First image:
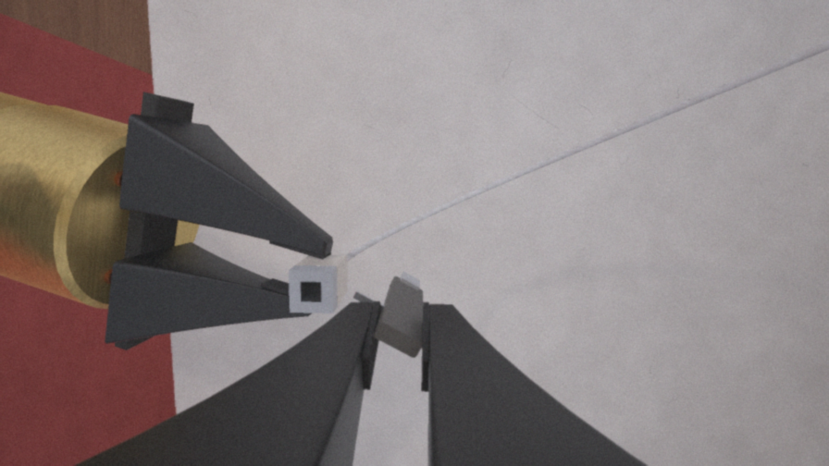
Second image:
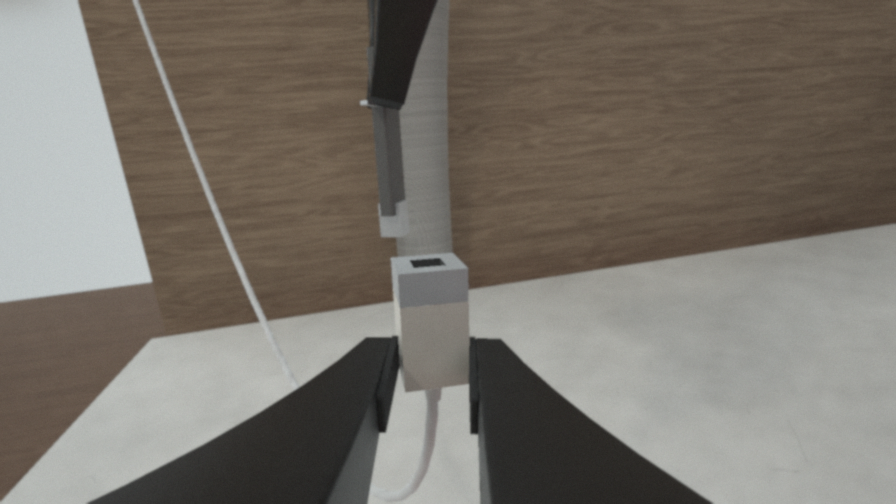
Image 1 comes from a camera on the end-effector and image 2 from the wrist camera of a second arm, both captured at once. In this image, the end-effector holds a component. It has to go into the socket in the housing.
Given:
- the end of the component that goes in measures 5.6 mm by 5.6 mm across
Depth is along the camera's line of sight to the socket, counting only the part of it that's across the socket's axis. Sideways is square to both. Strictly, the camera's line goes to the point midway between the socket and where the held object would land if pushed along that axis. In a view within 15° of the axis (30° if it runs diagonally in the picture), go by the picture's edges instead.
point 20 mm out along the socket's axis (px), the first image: [289, 314]
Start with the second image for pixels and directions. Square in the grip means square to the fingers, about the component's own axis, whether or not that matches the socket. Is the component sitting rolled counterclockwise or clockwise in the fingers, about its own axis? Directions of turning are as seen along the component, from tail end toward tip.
clockwise
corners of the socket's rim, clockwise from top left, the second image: [409, 260], [440, 257], [446, 265], [413, 268]
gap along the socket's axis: 0 mm
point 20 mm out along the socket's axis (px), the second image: [422, 159]
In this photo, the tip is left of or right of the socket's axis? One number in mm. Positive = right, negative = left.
-7
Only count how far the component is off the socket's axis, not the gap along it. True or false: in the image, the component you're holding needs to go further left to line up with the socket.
False
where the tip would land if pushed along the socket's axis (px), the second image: [395, 236]
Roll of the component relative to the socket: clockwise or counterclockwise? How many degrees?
clockwise, 28°
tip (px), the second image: [395, 234]
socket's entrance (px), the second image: [427, 262]
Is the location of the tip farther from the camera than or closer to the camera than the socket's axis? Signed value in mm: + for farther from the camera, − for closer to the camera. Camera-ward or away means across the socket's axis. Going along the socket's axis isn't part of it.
+28
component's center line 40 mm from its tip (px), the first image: [399, 333]
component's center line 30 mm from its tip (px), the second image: [386, 111]
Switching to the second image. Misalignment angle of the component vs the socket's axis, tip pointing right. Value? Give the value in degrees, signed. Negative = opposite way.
+1
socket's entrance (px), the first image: [310, 291]
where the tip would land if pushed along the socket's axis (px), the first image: [407, 283]
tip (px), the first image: [407, 283]
